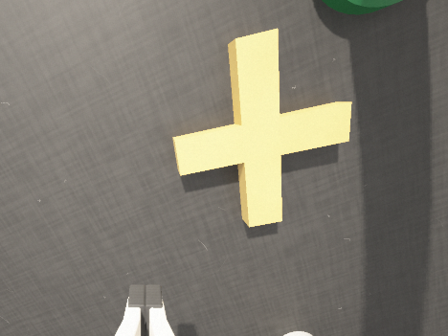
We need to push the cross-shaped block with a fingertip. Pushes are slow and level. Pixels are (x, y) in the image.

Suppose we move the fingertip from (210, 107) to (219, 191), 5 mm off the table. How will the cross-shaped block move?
It slides, and turns counterclockwise by about 45° (seen from above).

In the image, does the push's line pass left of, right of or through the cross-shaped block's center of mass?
Left of it
